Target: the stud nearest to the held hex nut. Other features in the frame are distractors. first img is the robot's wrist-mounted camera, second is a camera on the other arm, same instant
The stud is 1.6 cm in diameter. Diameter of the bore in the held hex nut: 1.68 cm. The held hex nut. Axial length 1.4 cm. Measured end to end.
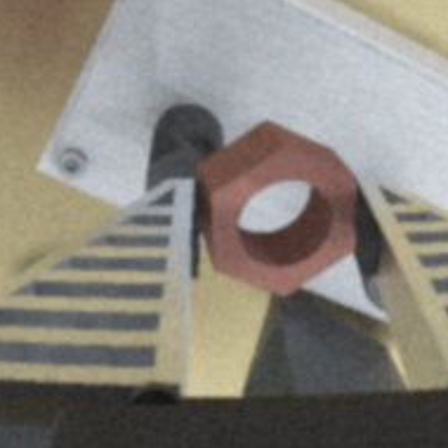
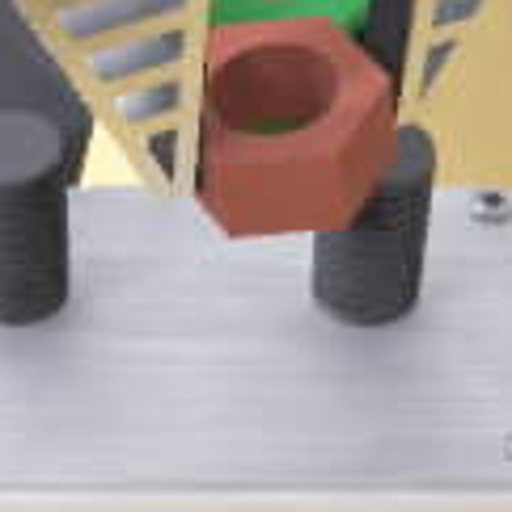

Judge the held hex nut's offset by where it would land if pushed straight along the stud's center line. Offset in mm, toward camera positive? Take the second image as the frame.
9.6 mm
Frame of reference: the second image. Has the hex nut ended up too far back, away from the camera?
No
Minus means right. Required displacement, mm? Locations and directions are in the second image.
-12.2 mm
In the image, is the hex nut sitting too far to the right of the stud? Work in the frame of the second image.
No
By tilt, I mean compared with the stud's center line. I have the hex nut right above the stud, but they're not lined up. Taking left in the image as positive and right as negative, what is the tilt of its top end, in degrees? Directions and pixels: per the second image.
8°
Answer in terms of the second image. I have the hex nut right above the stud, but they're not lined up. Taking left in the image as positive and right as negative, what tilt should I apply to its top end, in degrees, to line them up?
-8°
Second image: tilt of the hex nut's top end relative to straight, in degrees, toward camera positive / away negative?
+6°
